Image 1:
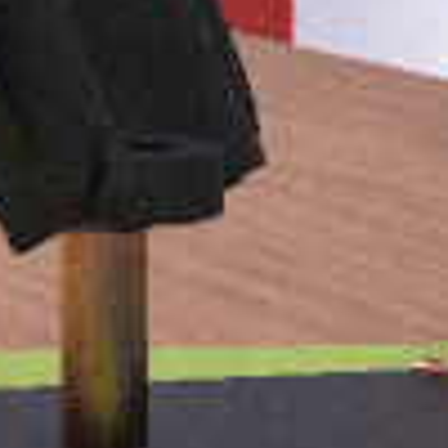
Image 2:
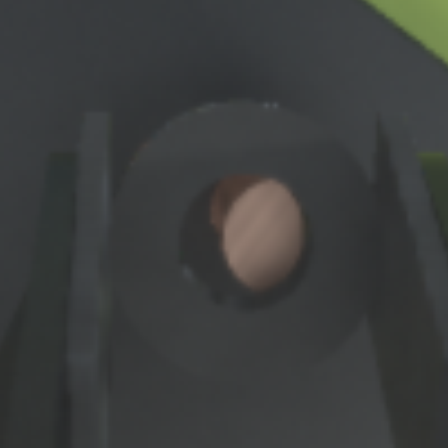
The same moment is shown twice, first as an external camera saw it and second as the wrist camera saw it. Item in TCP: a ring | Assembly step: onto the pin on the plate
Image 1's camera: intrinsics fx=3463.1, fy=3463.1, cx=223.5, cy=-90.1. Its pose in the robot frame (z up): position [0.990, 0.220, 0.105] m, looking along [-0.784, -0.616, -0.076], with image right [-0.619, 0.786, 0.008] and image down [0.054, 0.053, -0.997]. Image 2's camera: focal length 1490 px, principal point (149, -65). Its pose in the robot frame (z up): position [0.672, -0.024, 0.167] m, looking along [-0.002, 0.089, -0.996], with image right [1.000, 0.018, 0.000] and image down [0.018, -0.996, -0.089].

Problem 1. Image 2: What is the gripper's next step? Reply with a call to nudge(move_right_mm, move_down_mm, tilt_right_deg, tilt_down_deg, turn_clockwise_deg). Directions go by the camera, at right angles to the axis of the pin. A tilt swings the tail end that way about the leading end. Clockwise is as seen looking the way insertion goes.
nudge(3.8, 0.7, 0, 0, 0)
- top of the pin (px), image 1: (104, 226)
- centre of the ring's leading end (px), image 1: (129, 212)
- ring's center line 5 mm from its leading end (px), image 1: (129, 170)
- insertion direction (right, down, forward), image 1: [-0.01, 1.00, 0.08]
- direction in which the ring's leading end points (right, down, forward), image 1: [-0.01, 1.00, 0.08]
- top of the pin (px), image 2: (282, 238)
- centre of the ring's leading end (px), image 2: (240, 231)
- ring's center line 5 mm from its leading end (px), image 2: (243, 238)
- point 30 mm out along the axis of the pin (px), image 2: (323, 289)
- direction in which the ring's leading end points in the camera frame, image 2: [0.00, 0.09, 1.00]
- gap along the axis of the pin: 1 mm
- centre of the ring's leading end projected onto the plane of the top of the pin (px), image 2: (239, 230)
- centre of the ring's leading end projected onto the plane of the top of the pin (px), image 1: (129, 222)
